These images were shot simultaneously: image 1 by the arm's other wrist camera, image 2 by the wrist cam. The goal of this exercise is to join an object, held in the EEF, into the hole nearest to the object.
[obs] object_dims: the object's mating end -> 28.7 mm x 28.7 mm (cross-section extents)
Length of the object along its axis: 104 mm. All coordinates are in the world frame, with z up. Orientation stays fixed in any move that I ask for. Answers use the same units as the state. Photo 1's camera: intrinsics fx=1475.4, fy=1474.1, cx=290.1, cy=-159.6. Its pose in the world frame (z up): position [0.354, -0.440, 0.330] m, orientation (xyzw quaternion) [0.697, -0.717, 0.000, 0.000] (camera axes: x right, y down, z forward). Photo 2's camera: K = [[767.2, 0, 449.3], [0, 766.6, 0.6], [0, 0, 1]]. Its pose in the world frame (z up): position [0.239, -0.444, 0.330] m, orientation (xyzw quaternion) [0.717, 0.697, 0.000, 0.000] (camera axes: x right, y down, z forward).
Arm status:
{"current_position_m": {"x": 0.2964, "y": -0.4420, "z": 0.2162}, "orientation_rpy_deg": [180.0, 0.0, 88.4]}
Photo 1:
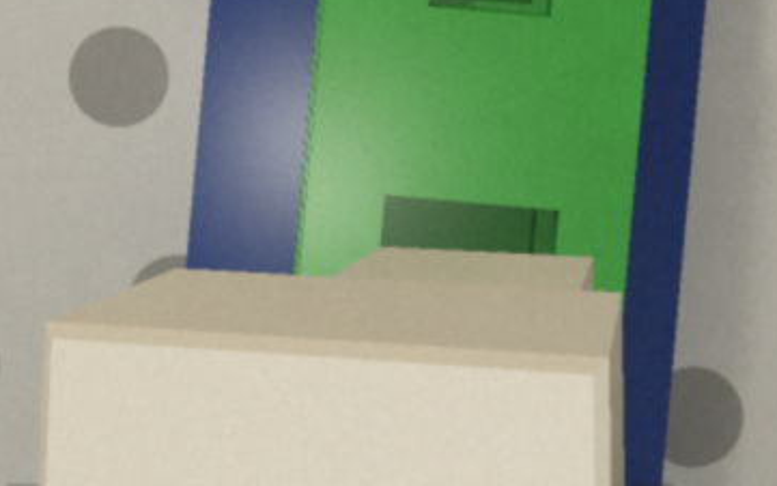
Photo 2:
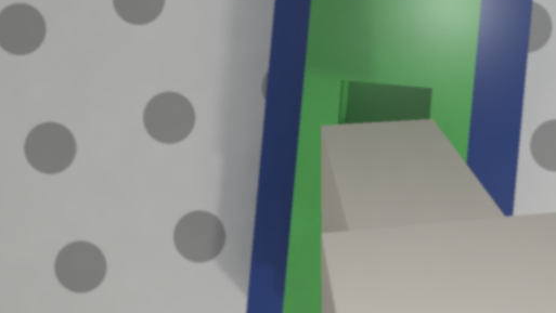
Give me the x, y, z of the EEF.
{"x": 0.2964, "y": -0.4420, "z": 0.2162}

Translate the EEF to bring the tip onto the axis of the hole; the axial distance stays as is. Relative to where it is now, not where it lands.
{"x": -0.0042, "y": -0.0022, "z": 0.0000}

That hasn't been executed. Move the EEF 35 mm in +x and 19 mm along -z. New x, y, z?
{"x": 0.3314, "y": -0.4420, "z": 0.1972}

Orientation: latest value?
[180.0, 0.0, 88.4]
